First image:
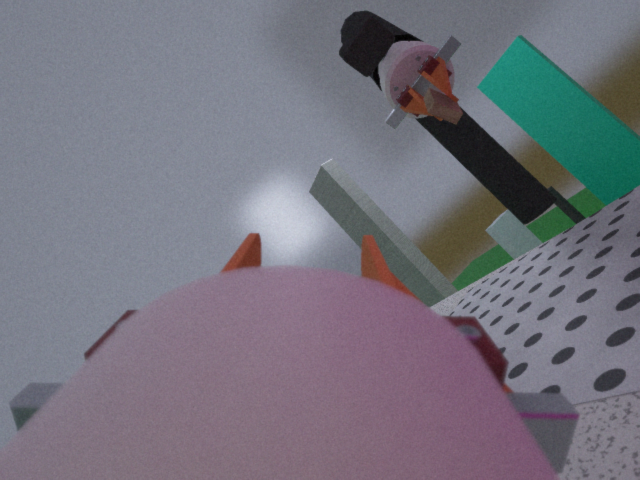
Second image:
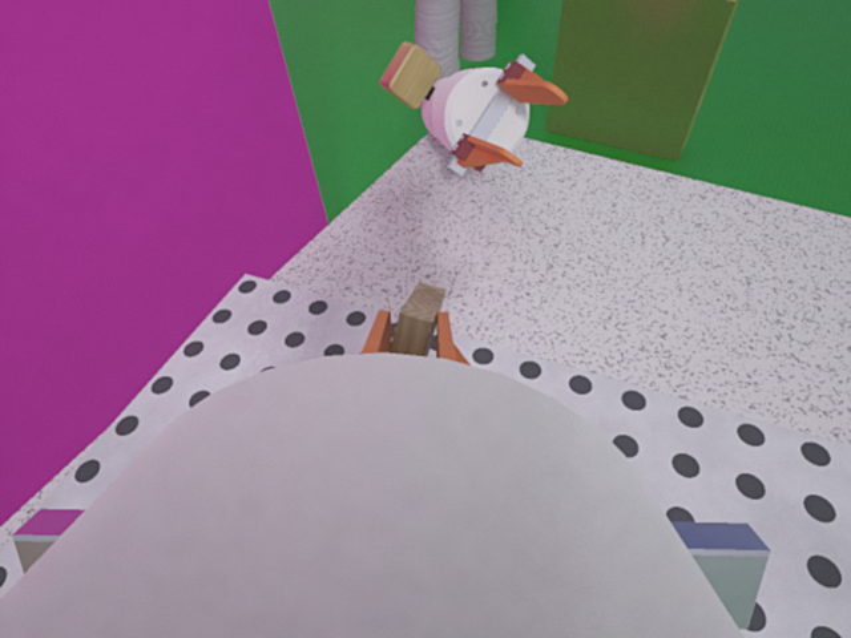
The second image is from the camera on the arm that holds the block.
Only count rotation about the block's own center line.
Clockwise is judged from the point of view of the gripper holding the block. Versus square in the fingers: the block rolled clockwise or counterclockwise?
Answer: Clockwise
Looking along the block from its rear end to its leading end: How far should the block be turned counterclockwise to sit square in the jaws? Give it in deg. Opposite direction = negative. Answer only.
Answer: +13
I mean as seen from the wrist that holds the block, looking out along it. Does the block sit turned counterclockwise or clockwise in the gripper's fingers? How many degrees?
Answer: 13 degrees clockwise
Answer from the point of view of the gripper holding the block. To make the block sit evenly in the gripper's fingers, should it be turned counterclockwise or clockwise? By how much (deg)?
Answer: 13 degrees counterclockwise
